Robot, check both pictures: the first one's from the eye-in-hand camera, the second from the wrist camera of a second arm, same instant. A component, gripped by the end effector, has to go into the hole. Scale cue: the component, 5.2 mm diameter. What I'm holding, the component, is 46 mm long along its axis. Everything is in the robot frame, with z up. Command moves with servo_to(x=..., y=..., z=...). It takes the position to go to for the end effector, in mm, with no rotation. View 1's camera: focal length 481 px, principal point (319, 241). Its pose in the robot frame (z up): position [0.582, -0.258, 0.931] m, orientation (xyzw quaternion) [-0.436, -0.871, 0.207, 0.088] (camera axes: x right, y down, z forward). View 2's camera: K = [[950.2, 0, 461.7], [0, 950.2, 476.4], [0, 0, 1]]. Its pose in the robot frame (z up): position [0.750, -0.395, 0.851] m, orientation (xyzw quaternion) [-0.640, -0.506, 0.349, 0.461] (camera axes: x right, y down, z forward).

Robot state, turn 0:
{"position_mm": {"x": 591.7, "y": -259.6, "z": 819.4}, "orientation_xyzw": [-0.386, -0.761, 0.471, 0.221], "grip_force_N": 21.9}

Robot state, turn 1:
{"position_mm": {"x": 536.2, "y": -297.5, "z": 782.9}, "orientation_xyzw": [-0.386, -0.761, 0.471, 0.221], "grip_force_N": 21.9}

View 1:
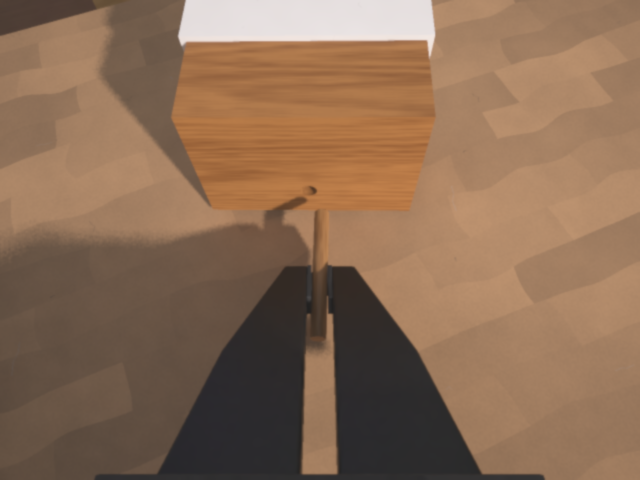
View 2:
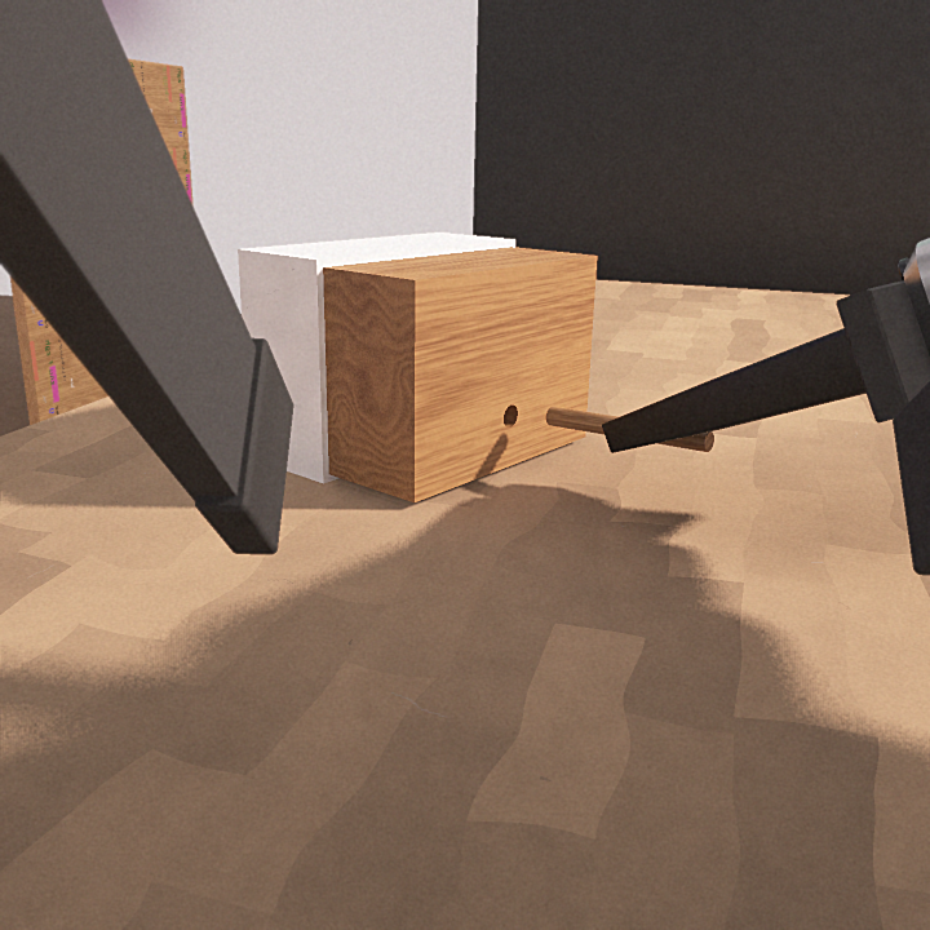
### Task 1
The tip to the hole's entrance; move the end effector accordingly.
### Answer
servo_to(x=531.4, y=-307.3, z=781.9)
